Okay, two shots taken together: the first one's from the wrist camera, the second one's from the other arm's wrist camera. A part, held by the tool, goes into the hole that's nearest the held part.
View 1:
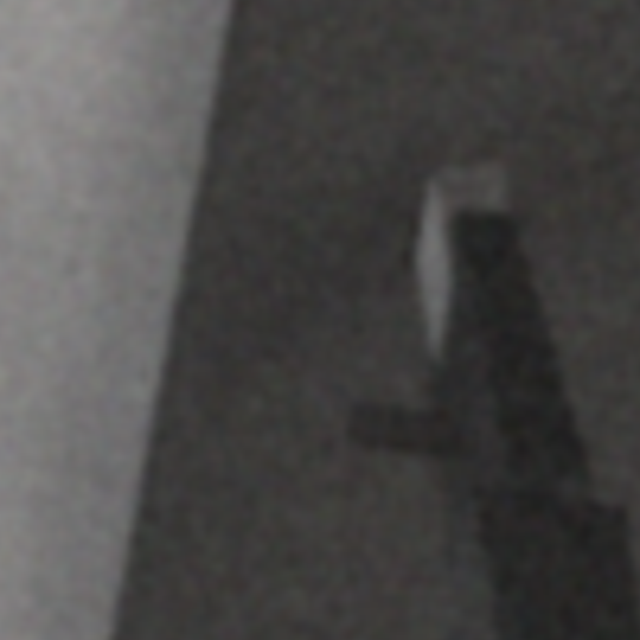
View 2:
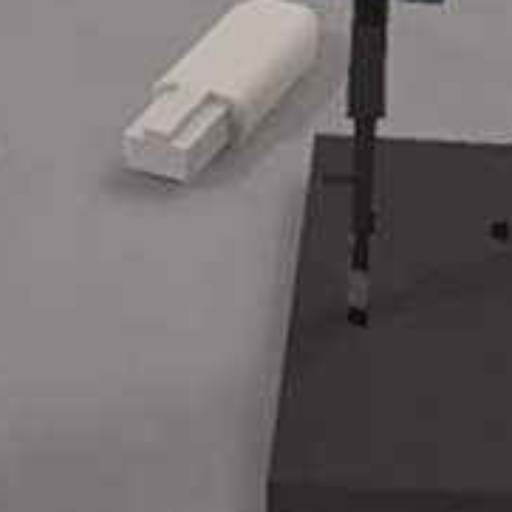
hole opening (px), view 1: x=448, y=232
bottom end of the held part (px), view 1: x=456, y=216
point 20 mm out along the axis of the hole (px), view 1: x=486, y=458
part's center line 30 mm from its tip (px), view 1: x=523, y=571
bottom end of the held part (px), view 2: x=357, y=298
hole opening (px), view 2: x=357, y=315
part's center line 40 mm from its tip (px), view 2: x=368, y=49
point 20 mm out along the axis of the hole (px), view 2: x=362, y=197
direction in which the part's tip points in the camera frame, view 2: [-0.04, 0.86, 0.52]
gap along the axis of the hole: 2 mm
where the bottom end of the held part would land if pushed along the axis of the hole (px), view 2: x=357, y=309
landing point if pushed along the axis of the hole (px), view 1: x=453, y=198
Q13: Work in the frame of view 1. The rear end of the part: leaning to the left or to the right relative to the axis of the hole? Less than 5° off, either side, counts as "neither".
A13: neither
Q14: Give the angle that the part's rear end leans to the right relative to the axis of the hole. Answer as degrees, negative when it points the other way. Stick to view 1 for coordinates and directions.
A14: 0
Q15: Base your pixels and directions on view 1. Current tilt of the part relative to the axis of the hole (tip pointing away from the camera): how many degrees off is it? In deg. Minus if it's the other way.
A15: 1
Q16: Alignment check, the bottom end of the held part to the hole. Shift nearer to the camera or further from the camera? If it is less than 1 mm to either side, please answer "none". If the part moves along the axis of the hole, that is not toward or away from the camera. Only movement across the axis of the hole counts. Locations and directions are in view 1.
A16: further
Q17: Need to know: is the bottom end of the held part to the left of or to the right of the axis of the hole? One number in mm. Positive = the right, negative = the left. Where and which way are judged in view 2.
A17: 0
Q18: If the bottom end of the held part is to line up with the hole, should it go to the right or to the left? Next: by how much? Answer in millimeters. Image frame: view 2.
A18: 0 mm
